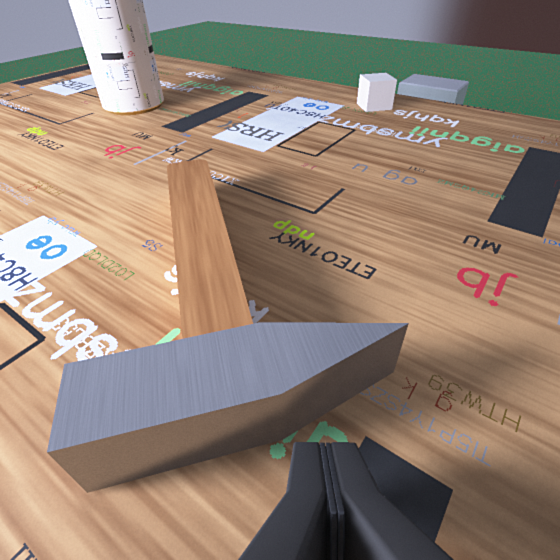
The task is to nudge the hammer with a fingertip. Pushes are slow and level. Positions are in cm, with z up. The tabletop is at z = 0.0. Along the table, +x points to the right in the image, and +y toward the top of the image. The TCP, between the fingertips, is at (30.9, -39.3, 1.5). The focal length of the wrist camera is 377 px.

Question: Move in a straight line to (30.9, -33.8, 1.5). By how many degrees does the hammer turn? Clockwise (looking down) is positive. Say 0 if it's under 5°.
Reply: -30
